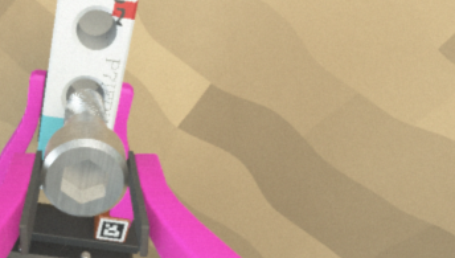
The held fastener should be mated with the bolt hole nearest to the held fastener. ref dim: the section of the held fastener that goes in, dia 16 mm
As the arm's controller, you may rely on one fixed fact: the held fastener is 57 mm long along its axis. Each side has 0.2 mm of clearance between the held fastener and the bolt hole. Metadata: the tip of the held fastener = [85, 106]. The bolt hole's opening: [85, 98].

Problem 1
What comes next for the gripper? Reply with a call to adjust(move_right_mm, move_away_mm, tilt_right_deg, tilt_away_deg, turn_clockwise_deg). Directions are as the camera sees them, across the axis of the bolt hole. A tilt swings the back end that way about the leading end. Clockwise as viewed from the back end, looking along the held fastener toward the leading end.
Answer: adjust(0.0, 0.0, 0, 0, 0)
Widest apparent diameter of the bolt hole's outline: 39 px
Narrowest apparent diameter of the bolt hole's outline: 37 px
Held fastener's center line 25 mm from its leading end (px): [85, 132]
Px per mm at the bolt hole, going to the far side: 2.3
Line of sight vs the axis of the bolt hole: 20°
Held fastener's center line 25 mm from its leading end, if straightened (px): [85, 132]
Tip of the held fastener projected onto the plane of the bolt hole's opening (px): [85, 98]
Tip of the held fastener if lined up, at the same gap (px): [85, 106]
